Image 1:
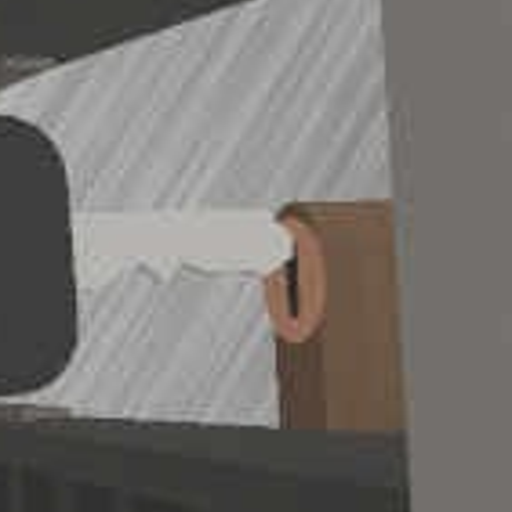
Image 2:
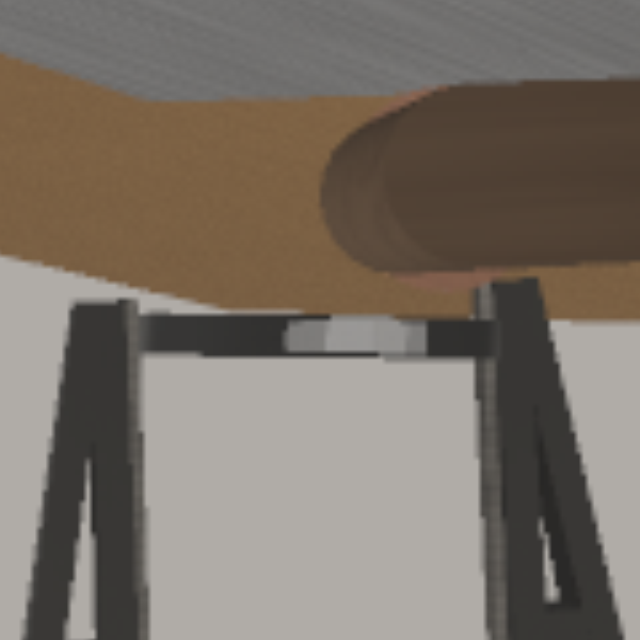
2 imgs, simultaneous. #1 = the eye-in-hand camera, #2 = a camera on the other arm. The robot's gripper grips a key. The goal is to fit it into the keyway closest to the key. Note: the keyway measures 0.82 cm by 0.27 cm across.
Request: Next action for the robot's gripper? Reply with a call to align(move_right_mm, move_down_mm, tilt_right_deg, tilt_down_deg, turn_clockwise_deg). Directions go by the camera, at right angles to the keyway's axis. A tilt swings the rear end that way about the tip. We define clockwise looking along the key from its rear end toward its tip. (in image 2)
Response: align(2.7, -9.8, 0, 0, 4)

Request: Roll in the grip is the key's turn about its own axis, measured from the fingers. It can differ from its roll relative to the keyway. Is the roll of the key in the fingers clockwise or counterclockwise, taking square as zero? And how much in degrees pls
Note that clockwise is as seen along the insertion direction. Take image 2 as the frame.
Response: Counterclockwise, 4°
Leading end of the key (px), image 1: (287, 246)
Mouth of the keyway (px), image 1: (292, 280)
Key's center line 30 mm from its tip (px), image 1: (11, 254)
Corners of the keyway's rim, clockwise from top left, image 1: (284, 243), (296, 241), (300, 317), (288, 317)
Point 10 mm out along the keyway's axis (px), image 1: (208, 283)
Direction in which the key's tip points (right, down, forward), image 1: [0.96, -0.03, 0.28]
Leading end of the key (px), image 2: (389, 337)
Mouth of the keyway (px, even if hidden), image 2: (446, 188)
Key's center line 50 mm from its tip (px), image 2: (292, 336)
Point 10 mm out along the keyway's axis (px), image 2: (419, 196)
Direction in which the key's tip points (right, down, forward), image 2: [0.29, -0.10, -0.95]
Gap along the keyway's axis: 5.7 mm
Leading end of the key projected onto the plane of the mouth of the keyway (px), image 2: (404, 337)
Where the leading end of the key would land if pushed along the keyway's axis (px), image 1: (336, 244)

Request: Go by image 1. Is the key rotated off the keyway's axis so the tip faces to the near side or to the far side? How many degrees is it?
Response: 0°
